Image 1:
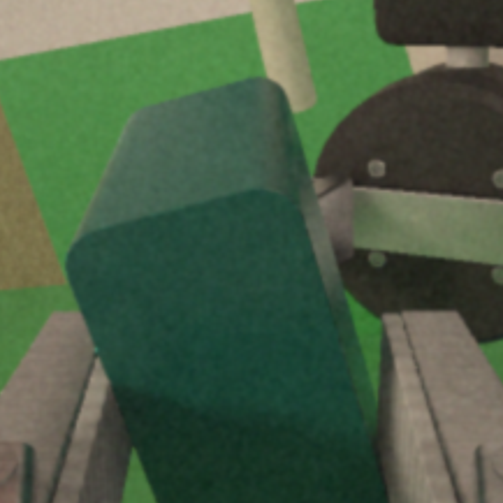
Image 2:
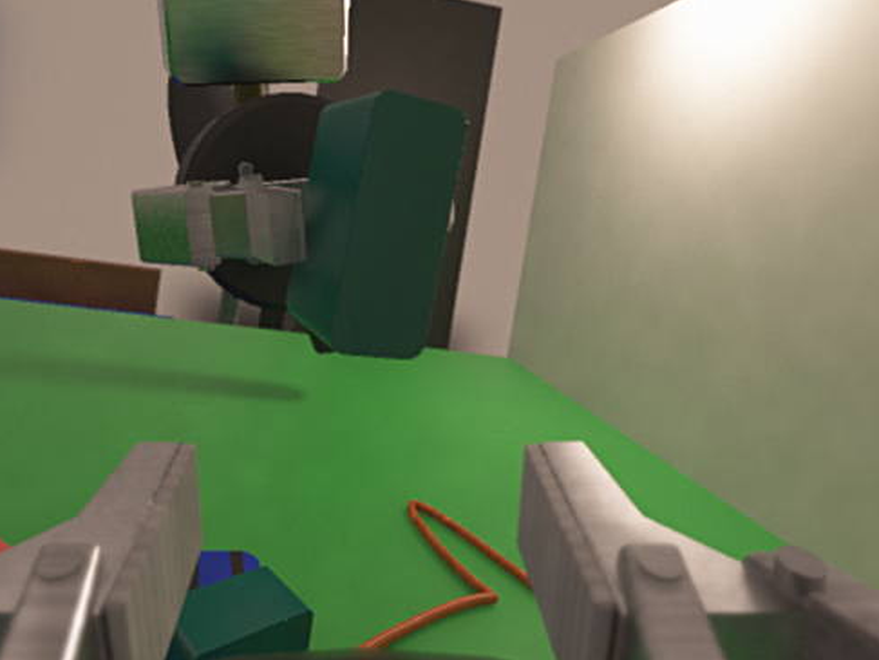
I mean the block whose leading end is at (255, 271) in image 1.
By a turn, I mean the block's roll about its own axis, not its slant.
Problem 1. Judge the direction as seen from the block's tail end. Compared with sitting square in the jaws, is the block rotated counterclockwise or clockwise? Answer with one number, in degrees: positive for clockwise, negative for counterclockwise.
-16

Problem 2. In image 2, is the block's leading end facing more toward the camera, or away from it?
Toward

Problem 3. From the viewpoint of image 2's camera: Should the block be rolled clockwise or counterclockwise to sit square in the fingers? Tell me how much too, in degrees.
Counterclockwise, 16°

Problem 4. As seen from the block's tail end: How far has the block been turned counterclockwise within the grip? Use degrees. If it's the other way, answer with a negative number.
16
